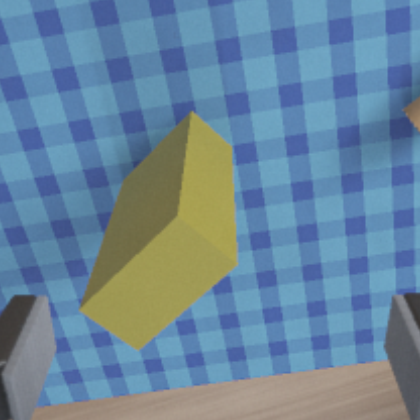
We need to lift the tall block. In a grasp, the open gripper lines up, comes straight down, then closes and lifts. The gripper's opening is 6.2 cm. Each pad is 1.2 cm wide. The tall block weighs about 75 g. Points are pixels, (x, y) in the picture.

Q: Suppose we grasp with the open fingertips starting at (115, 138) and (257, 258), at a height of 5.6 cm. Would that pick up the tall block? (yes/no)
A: yes
